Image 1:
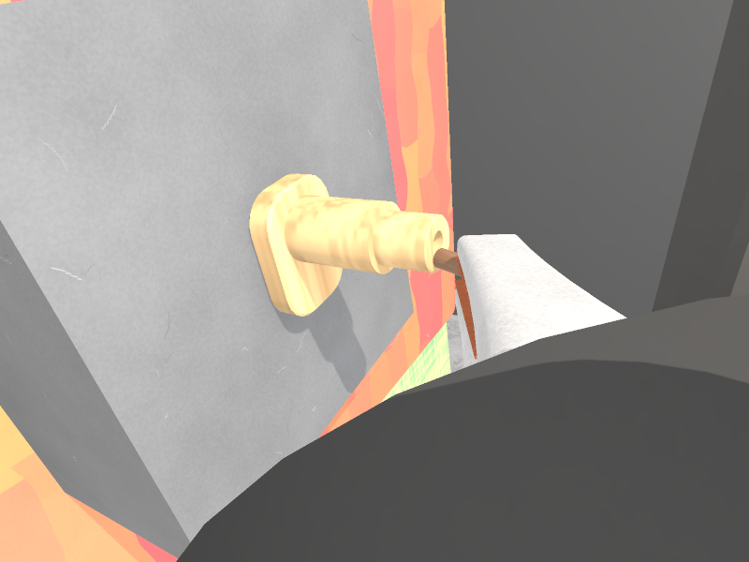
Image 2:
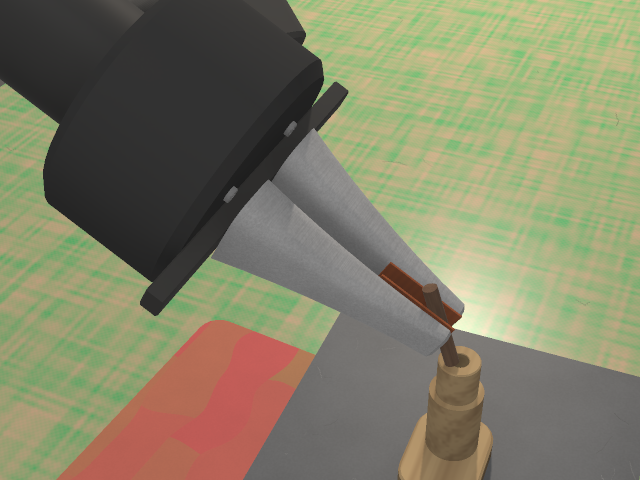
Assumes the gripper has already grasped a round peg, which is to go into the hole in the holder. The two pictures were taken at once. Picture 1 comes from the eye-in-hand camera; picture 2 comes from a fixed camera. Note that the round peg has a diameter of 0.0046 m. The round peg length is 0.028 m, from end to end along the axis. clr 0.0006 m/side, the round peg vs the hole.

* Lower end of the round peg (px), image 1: (439, 257)
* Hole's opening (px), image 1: (438, 244)
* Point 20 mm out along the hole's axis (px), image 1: (527, 254)
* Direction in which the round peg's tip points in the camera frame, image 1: [-0.67, -0.29, 0.68]
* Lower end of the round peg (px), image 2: (451, 361)
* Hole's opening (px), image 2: (459, 360)
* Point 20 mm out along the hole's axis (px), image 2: (464, 312)
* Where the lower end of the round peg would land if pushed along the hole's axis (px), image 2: (451, 363)
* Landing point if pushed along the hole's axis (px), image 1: (436, 257)

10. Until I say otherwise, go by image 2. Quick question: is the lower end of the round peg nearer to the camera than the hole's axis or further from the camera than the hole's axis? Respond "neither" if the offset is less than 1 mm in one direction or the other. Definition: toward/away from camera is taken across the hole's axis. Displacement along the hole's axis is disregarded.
Nearer

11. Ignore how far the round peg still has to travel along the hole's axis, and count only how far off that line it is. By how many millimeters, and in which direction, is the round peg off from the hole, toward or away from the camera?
2.0 mm toward the camera

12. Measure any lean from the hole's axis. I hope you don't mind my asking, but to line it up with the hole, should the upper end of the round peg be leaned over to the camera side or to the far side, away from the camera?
Camera side

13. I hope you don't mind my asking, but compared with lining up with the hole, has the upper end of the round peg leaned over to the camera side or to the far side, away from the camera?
Far side

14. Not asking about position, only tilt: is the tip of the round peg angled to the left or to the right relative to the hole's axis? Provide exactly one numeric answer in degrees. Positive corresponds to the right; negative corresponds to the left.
17
